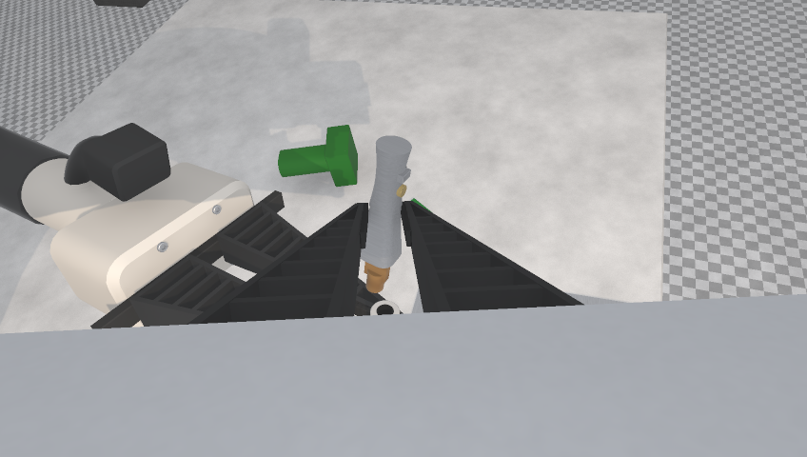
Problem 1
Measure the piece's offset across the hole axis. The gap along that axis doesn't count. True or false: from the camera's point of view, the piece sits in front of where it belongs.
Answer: True
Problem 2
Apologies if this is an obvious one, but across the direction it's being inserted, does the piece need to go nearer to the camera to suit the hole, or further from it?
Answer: further
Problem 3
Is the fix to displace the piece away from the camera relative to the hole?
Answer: Yes
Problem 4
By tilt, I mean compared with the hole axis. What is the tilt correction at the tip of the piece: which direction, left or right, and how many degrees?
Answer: Right, 5°
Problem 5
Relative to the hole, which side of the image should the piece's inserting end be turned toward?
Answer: Right
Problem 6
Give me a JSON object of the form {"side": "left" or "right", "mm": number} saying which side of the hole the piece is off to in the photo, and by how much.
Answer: {"side": "left", "mm": 4}
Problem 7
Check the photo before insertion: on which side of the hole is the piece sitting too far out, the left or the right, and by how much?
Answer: The left, 4 mm
